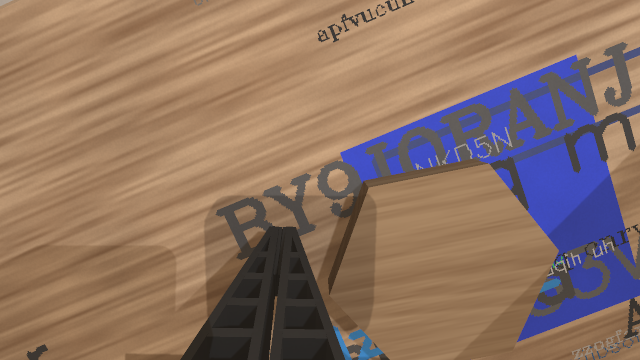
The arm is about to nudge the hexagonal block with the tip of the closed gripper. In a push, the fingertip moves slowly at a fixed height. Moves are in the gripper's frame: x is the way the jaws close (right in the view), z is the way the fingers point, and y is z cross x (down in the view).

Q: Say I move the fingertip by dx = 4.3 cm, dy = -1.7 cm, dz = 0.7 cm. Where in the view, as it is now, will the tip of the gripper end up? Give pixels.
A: (400, 192)

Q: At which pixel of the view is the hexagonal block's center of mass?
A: (437, 265)

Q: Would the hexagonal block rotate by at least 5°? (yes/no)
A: yes

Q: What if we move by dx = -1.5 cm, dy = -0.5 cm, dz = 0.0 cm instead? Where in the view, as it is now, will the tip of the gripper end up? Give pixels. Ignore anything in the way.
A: (241, 225)

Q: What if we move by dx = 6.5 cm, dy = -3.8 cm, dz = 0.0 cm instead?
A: (480, 153)

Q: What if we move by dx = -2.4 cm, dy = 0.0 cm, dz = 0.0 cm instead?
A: (217, 236)
